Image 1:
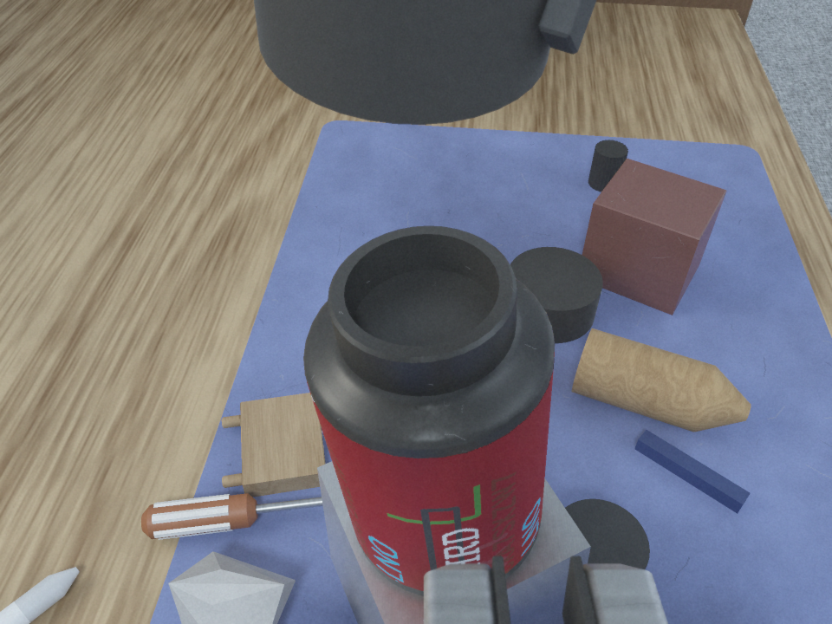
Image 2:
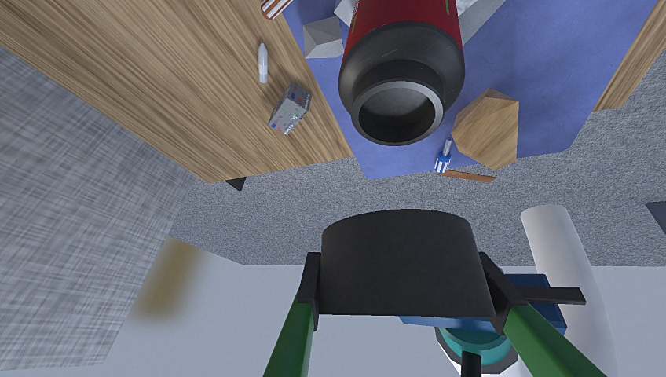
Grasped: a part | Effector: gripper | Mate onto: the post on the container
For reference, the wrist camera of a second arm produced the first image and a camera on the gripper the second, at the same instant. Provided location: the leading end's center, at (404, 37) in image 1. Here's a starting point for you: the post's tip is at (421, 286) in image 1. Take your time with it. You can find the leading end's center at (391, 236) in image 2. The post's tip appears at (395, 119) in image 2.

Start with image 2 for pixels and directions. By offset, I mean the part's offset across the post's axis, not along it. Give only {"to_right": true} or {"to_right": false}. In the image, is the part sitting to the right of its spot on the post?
{"to_right": true}
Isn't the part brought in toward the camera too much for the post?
Yes
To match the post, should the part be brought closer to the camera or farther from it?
Farther
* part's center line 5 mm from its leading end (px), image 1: (406, 8)
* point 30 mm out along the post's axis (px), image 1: (408, 173)
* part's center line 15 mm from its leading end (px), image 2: (397, 284)
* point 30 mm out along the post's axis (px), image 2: (392, 175)
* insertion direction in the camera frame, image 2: [0.16, -0.88, 0.45]
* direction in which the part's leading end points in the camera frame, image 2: [0.01, -0.88, 0.47]
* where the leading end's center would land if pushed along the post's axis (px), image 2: (397, 114)
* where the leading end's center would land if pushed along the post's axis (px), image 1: (429, 278)
